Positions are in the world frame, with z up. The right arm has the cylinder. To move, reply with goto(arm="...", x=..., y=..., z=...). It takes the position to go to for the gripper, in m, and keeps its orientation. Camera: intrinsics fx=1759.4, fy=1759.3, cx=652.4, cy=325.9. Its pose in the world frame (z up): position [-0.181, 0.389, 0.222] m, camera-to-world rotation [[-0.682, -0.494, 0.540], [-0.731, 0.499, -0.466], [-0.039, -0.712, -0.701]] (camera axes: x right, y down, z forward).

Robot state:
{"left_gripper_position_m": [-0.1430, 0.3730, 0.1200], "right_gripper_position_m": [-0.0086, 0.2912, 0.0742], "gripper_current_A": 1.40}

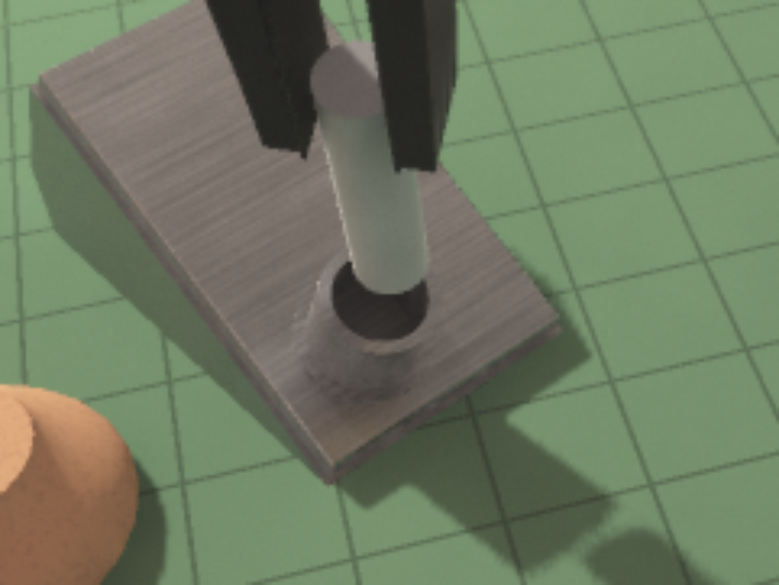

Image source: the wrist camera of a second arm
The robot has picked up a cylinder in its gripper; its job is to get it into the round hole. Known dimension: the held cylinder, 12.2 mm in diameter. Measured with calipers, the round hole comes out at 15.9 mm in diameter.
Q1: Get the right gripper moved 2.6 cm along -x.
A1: goto(arm="right", x=-0.0346, y=0.2912, z=0.0742)
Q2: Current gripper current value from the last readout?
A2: 1.40 A
